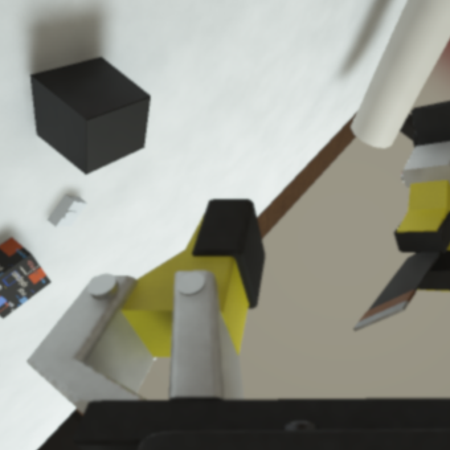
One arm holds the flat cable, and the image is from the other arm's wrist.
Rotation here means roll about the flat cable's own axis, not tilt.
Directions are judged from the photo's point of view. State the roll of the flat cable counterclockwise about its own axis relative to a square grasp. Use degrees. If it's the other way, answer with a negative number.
27

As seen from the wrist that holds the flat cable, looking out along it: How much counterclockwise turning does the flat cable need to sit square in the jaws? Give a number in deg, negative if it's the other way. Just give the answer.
27

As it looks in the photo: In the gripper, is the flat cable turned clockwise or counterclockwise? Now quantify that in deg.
counterclockwise, 27°

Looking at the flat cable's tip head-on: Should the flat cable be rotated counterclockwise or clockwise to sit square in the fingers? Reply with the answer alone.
clockwise
